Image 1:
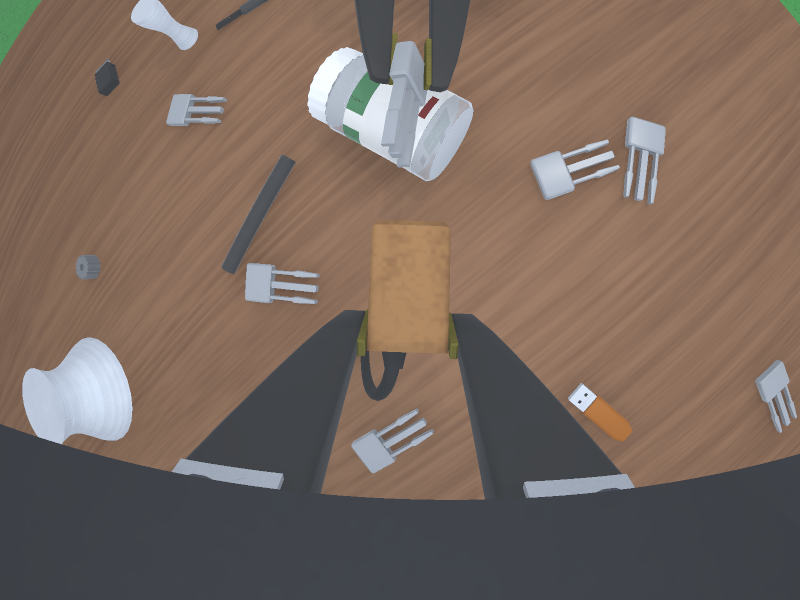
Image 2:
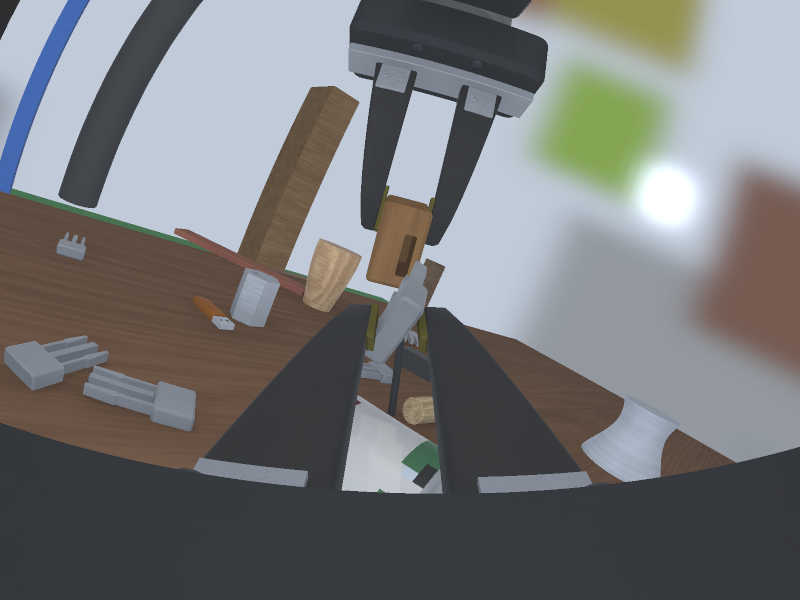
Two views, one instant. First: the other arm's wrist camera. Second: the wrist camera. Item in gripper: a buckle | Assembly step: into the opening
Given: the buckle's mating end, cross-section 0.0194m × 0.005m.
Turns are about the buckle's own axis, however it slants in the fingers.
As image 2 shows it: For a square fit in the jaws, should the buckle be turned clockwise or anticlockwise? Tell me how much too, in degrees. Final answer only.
anticlockwise, 32°
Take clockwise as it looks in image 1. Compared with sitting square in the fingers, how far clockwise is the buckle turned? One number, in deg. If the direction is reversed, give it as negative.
-32
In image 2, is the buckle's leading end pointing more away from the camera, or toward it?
away
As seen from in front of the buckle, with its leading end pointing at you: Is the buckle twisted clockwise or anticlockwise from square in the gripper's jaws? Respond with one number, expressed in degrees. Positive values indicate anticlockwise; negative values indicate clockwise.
32
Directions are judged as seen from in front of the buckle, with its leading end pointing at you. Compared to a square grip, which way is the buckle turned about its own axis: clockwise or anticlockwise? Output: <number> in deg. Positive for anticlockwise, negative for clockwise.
32
